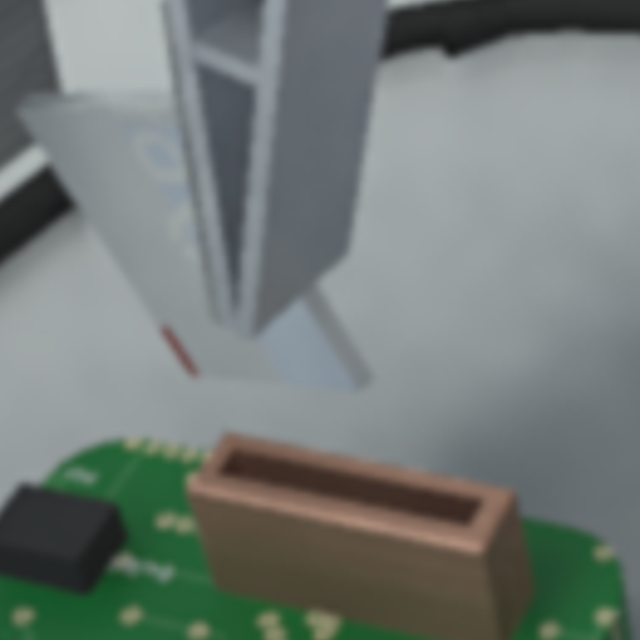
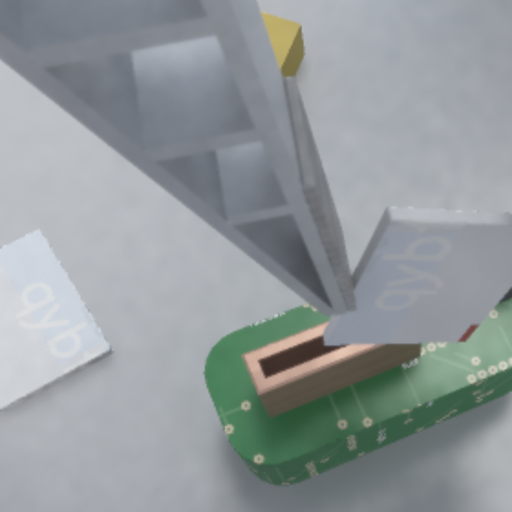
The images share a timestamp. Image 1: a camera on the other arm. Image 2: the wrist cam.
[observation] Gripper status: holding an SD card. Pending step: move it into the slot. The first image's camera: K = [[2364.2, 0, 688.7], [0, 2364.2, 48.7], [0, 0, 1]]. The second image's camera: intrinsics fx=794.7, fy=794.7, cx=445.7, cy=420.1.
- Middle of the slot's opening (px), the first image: (348, 486)
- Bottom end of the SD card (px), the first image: (280, 377)
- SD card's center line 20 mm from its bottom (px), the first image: (171, 207)
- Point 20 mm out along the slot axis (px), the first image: (308, 320)
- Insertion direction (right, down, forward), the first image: [0.09, 0.81, 0.58]
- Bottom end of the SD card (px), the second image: (396, 338)
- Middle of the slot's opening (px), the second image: (333, 340)
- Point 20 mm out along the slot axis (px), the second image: (324, 288)
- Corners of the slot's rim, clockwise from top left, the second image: (257, 360), (399, 304), (407, 322), (265, 378)
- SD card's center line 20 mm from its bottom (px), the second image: (442, 269)
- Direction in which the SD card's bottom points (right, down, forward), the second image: [-0.37, 0.39, 0.84]
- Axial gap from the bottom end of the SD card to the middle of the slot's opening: 5.9 mm
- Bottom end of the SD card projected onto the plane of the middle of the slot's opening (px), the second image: (395, 351)
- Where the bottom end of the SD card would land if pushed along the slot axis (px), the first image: (292, 424)
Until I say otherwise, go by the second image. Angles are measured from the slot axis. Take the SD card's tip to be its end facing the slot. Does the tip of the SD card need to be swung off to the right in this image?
Yes.
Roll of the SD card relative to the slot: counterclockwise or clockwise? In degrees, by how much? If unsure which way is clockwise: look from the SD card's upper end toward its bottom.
13.0° clockwise
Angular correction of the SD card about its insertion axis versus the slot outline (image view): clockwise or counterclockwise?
counterclockwise
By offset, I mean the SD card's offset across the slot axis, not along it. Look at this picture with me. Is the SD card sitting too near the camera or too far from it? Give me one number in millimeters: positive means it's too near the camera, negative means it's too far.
+2.7 mm
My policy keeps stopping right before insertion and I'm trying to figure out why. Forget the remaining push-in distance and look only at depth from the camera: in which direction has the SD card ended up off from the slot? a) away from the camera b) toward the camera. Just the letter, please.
b
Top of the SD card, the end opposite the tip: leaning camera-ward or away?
Away
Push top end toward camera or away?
toward
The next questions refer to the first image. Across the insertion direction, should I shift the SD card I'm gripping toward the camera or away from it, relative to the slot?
I should shift it toward the camera.
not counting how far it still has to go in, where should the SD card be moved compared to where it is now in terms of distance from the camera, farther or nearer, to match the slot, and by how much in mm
nearer, 9.9 mm
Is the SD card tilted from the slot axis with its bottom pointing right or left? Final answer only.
Right
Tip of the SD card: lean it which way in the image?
Left
